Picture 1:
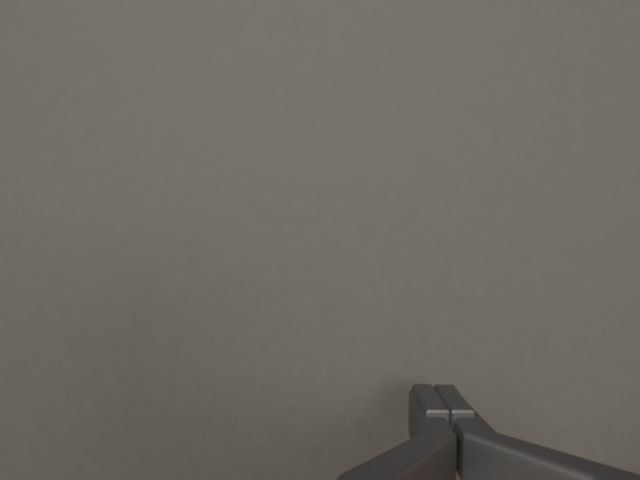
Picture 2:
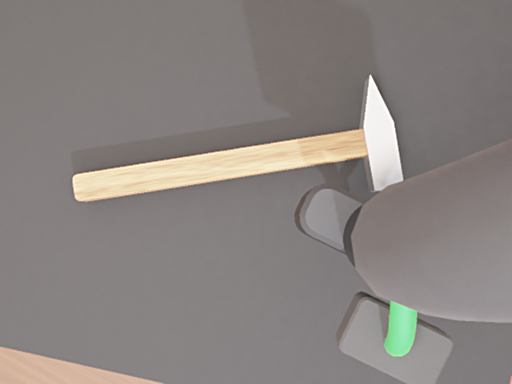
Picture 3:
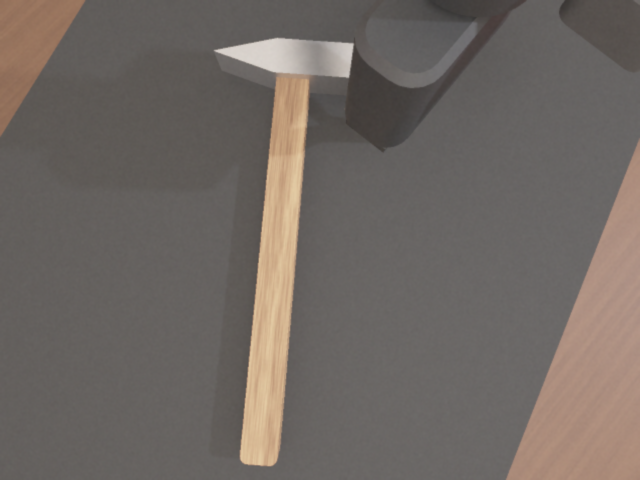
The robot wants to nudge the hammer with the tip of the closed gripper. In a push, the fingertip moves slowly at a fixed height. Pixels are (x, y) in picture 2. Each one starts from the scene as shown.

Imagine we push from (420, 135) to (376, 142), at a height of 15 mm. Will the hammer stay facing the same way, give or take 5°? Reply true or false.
true

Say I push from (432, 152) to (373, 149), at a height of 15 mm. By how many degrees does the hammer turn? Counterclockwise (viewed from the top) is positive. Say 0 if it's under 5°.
0

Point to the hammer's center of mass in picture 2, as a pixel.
(355, 147)

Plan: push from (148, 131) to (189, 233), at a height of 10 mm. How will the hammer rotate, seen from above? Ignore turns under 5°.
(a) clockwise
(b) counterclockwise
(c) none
b

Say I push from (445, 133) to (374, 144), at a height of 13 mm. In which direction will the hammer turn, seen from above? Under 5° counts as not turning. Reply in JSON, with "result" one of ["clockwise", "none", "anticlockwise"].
{"result": "none"}

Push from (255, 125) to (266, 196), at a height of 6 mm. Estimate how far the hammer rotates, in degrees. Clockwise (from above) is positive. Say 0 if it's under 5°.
-28

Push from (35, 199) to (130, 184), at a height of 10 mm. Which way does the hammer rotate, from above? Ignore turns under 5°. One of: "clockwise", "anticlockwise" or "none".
none

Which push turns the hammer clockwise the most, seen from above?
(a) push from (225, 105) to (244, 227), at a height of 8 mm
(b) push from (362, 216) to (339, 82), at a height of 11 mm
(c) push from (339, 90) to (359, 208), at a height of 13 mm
(b)

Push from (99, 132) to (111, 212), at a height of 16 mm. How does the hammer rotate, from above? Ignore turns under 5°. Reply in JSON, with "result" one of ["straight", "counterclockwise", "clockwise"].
{"result": "counterclockwise"}

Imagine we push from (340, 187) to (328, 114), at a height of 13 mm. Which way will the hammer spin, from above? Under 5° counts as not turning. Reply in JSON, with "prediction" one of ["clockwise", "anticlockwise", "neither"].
{"prediction": "clockwise"}

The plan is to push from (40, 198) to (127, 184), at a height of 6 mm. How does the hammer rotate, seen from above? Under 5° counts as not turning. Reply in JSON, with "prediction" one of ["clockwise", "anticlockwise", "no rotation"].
{"prediction": "no rotation"}

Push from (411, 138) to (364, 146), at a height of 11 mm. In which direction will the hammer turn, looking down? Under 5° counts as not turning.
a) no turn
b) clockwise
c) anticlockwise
a
